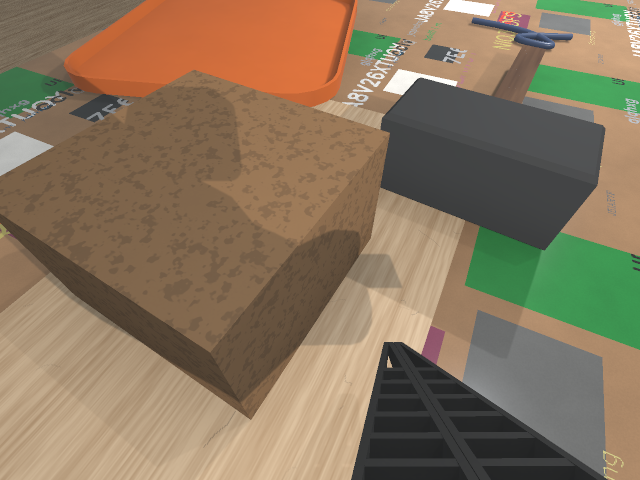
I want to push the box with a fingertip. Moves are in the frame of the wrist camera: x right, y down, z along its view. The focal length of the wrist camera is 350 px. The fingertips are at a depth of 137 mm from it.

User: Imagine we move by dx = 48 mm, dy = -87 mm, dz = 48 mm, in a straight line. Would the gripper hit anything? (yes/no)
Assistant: no
